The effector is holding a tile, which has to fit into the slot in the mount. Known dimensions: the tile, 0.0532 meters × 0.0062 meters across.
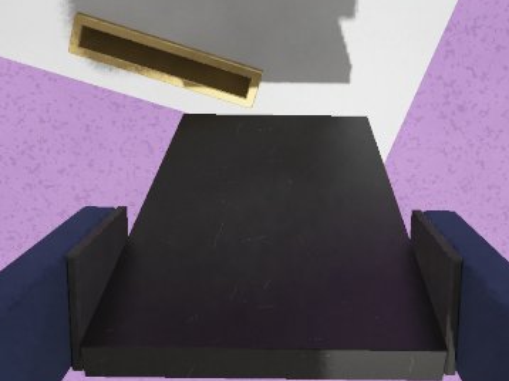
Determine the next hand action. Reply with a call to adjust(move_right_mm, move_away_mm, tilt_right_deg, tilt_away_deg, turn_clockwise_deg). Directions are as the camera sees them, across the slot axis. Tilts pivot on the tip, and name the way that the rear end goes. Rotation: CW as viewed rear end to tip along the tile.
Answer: adjust(-36.8, -0.4, 0, 0, 18)
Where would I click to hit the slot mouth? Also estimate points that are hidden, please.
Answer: (166, 63)
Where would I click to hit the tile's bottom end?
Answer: (275, 124)
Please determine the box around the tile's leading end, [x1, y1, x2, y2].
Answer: [183, 113, 367, 135]
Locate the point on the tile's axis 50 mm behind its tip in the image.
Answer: (270, 216)
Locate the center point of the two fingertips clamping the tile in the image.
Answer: (269, 253)
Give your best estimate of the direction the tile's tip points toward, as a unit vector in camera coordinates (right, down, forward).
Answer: [0.00, -0.42, 0.91]
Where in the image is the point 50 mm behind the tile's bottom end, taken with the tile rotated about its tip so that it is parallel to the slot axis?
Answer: (270, 216)
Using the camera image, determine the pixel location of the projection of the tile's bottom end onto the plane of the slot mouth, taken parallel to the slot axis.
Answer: (276, 101)
